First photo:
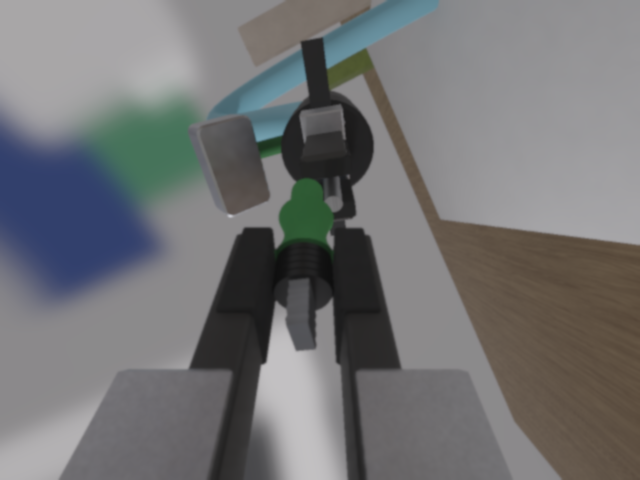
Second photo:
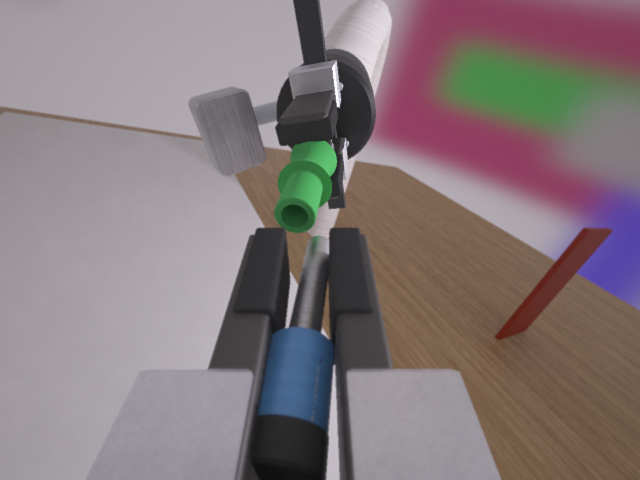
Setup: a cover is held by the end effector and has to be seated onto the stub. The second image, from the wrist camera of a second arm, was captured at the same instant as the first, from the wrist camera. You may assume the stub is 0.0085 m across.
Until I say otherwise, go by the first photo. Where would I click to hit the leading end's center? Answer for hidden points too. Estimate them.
(307, 192)
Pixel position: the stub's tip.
(333, 204)
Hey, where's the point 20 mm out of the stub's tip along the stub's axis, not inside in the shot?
(335, 230)
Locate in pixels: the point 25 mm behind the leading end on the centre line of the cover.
(305, 225)
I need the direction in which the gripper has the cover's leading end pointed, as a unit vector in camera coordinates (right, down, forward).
[-0.02, -0.63, 0.78]
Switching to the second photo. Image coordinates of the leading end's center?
(294, 216)
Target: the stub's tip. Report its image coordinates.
(319, 245)
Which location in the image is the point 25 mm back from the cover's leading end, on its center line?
(306, 182)
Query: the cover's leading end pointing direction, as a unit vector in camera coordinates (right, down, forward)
[-0.12, 0.61, -0.78]
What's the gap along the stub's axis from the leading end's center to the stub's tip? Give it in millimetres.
1.1 mm
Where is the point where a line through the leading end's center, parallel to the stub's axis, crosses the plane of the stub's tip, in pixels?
(294, 218)
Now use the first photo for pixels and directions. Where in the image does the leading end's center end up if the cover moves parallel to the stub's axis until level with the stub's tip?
(307, 191)
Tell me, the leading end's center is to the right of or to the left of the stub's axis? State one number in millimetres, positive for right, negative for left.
-11.8
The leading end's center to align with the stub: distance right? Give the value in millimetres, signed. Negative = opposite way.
11.8
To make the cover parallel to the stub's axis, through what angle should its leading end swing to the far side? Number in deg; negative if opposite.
0
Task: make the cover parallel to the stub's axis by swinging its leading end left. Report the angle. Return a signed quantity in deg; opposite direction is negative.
-1
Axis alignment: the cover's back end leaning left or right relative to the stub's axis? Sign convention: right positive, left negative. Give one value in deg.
1
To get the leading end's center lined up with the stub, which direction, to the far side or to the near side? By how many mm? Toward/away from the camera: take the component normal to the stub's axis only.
6.9 mm to the far side
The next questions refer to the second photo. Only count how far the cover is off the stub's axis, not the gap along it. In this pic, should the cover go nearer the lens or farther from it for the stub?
Farther
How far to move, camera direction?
8.6 mm away from the camera.
